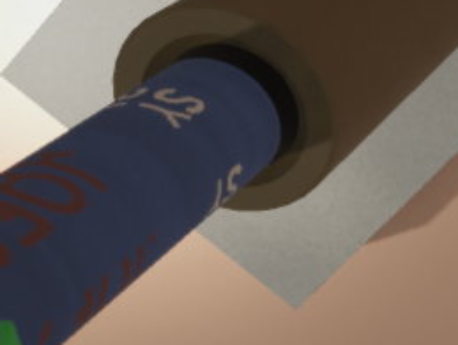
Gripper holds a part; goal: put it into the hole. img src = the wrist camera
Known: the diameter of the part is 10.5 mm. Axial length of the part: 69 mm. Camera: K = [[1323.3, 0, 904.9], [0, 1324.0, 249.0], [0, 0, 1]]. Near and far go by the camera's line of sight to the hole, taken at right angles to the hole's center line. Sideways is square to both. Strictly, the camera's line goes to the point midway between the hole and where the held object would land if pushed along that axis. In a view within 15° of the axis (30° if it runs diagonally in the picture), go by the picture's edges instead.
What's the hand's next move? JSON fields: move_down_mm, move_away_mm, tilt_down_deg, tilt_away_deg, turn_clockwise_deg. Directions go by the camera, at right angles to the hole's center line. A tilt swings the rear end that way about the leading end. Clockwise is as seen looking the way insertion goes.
{"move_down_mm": 0.0, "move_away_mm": 0.0, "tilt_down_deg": 0, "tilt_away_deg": 0, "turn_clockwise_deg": 0}

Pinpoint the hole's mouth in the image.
(224, 112)

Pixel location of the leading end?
(214, 120)

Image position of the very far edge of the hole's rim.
(177, 147)

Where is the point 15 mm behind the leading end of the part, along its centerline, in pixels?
(115, 194)

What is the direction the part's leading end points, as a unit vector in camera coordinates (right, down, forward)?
[0.00, -0.44, 0.90]

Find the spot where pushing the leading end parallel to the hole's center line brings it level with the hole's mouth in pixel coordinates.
(224, 112)

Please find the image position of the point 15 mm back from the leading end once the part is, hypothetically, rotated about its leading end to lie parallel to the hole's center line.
(115, 194)
